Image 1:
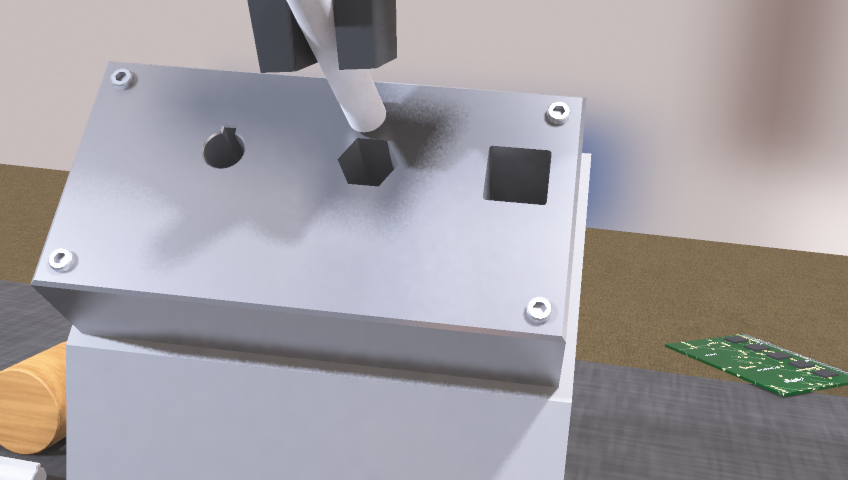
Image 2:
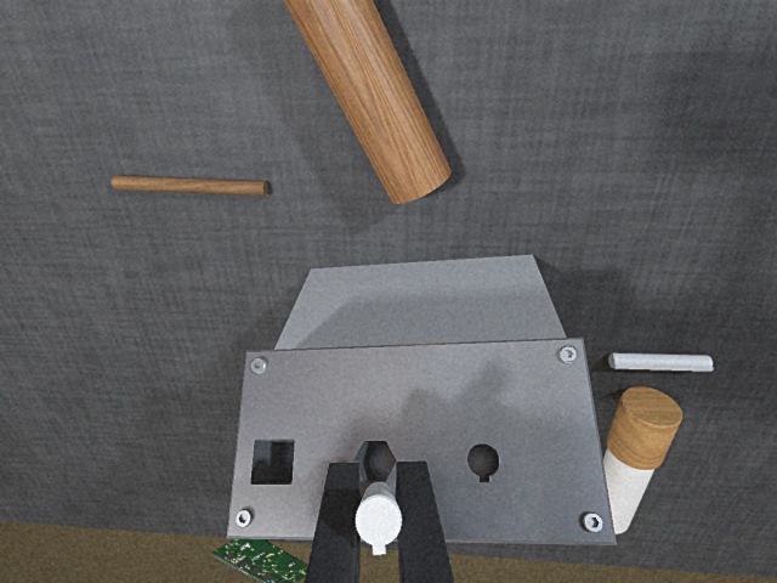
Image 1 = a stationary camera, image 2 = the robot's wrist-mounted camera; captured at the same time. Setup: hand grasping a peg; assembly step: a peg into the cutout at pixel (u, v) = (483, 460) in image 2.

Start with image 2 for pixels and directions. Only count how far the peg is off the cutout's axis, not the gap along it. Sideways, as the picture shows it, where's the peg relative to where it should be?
Too far left
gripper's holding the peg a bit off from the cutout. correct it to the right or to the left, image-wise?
to the right
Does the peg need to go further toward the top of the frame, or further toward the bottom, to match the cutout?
Further toward the top
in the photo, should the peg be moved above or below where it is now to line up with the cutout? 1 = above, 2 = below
1
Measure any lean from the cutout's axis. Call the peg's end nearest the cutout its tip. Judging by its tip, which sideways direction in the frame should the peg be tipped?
Right
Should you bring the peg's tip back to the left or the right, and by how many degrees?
The right, 9°
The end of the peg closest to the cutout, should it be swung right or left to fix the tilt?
It should be swung right.
